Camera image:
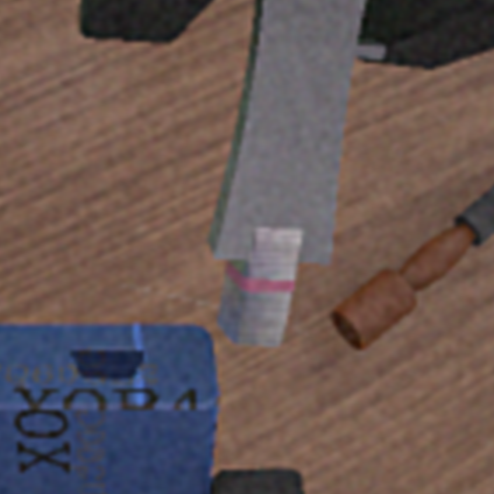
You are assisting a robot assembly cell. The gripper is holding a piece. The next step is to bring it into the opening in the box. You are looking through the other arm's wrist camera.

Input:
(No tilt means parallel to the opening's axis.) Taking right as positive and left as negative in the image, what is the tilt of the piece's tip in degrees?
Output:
-4.1°
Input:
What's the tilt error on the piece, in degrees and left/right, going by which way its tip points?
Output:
4.1° left
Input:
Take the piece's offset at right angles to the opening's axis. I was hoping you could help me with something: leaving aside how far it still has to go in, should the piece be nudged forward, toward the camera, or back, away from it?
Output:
forward
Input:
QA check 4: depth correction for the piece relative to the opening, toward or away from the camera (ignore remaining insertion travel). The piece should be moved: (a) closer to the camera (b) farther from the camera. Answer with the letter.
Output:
a
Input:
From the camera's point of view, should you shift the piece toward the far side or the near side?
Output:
The near side
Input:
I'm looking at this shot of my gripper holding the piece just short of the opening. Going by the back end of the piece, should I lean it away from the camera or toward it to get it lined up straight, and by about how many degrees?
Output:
Toward the camera, 7.5°
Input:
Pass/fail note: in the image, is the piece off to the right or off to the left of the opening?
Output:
Off to the right
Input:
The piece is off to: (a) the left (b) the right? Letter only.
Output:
b
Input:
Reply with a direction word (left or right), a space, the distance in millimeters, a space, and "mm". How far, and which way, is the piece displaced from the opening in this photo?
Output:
right 12.7 mm
